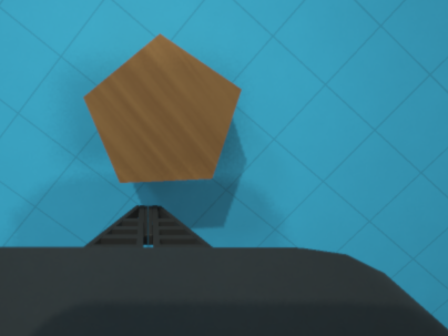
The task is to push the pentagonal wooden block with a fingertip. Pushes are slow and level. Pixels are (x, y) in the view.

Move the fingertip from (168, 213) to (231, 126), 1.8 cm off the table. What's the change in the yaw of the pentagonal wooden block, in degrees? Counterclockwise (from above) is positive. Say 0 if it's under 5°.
35
